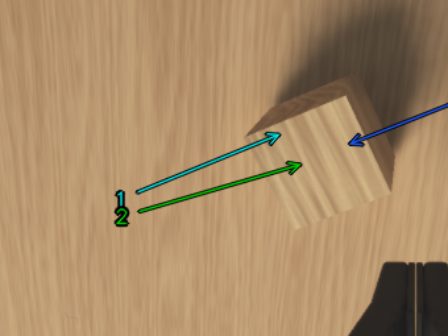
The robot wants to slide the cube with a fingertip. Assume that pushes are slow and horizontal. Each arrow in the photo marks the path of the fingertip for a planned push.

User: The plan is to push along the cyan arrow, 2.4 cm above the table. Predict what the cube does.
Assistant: It slides, and turns clockwise by about 25° (seen from above).

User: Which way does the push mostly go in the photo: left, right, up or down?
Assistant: right
